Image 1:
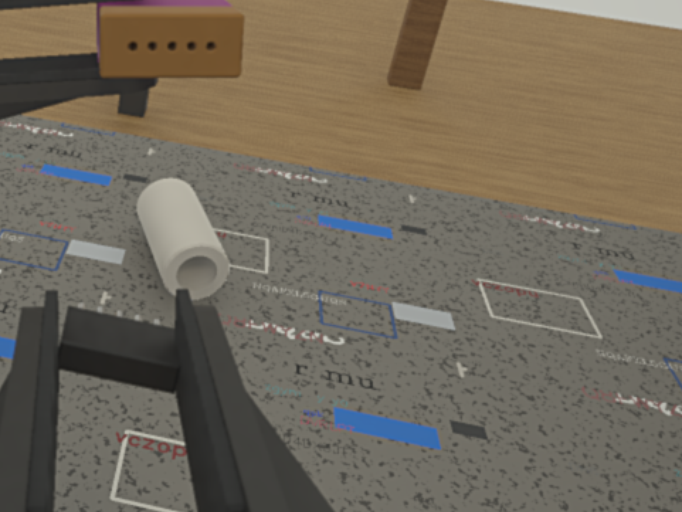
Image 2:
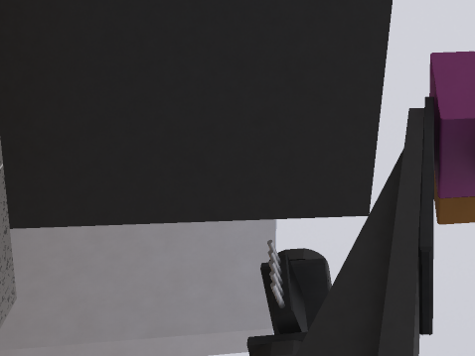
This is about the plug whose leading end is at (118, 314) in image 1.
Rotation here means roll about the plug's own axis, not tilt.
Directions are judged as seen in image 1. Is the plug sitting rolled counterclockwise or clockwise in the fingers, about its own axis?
clockwise
